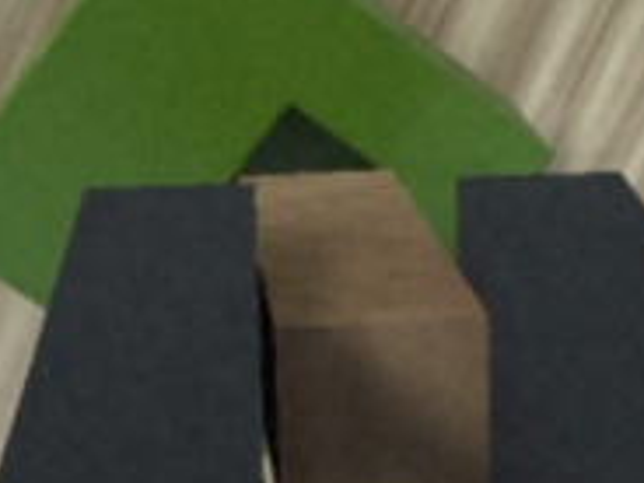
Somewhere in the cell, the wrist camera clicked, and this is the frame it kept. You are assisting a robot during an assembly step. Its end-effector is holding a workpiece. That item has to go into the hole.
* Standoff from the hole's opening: 12.1 mm
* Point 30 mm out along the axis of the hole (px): (336, 337)
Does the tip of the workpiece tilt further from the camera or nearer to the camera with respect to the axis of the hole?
Further
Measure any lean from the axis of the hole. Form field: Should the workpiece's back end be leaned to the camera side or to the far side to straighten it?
The back end should be leaned 2° to the far side.
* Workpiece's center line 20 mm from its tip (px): (350, 334)
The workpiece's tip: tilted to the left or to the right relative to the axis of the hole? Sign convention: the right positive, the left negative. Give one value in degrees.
-2
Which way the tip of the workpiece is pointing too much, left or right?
It points too much to the left.
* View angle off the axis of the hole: 16°
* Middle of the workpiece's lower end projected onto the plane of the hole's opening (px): (307, 200)
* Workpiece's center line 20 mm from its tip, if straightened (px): (341, 347)
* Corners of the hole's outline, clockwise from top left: (291, 104), (405, 187), (319, 297), (204, 218)
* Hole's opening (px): (305, 202)
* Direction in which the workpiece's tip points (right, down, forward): [-0.15, -0.21, 0.96]
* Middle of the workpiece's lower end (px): (318, 247)
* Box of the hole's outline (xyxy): [204, 104, 405, 297]
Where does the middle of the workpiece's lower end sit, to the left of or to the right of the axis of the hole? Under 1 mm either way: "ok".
ok
